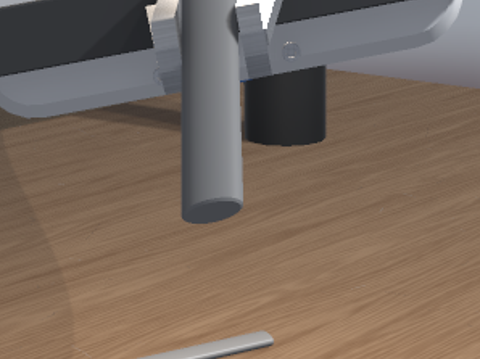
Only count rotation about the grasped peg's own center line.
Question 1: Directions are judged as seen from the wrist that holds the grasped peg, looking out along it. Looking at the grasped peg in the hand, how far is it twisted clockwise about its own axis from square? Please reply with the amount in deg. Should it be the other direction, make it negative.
+12.1

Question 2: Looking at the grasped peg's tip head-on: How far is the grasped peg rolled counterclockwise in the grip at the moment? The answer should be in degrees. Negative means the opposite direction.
+12.1

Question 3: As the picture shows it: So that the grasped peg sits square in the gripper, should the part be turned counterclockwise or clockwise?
clockwise

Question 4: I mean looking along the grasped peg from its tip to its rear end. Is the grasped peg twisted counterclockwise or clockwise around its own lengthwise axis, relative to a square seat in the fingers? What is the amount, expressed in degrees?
12.1 degrees counterclockwise
